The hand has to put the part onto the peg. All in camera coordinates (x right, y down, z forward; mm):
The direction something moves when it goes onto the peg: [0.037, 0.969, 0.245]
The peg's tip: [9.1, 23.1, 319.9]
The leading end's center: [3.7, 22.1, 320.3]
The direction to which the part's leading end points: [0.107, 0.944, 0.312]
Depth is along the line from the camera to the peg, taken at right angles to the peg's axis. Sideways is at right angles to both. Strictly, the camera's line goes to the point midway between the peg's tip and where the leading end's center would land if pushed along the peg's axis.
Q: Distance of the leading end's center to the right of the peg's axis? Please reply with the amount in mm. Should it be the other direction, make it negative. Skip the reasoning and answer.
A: -5.3
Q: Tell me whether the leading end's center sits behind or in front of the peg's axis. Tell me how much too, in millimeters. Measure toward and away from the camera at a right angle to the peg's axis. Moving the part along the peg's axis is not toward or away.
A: behind, 0.6 mm
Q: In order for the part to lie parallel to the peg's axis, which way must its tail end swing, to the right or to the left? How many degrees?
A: right, 4°
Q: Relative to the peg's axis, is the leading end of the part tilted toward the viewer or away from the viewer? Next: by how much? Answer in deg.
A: away, 4°
